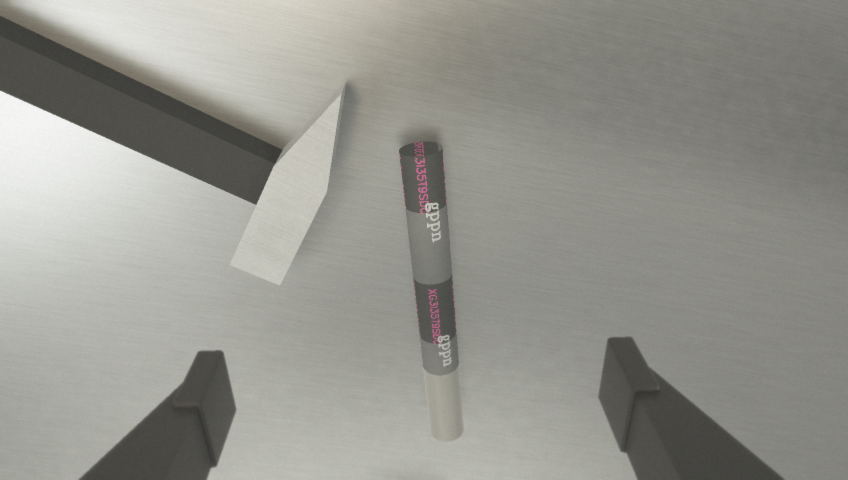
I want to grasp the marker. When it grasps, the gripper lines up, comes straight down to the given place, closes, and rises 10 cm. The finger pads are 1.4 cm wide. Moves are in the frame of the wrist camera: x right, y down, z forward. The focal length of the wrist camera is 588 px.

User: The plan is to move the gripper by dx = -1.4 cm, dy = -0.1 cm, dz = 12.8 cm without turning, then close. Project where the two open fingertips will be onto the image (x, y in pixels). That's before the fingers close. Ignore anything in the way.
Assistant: [297, 305] and [478, 300]

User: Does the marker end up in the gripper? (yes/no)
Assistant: yes
